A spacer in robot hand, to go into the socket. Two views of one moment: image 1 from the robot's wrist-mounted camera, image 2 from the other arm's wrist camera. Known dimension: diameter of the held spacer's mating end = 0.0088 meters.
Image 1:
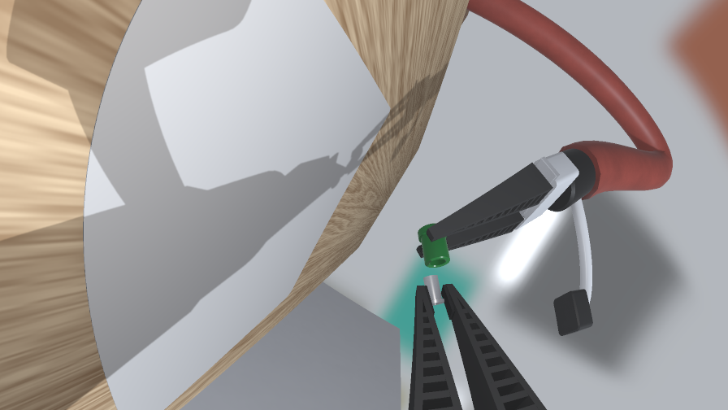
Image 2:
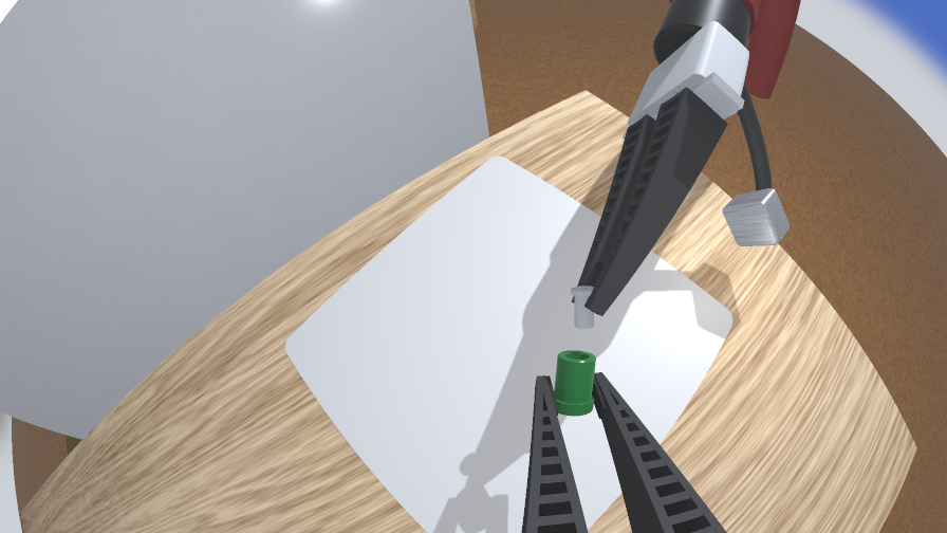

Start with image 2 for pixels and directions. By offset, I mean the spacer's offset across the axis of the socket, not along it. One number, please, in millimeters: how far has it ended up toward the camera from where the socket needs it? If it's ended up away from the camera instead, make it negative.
-9.3 mm
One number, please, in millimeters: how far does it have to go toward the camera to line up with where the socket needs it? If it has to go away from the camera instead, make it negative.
+9.3 mm
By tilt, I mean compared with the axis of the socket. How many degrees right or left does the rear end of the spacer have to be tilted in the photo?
4° right.
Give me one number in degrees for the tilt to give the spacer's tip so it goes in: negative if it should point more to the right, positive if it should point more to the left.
+4°
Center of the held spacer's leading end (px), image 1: [430, 276]
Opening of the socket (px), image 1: [437, 262]
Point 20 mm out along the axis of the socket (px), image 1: [442, 292]
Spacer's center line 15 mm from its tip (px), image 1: [434, 301]
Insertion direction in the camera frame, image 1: [-0.04, -0.81, 0.59]
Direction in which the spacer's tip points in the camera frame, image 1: [-0.11, -0.86, 0.49]
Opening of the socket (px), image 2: [576, 355]
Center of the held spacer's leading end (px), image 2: [584, 325]
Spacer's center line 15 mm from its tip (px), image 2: [584, 293]
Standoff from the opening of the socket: 11.2 mm
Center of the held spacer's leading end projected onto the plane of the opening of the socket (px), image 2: [582, 350]
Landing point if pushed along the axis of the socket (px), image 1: [427, 260]
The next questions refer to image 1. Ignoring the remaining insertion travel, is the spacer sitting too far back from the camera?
No.
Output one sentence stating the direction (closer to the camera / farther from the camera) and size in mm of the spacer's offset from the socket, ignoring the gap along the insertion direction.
The spacer is 7.5 mm closer to the camera.
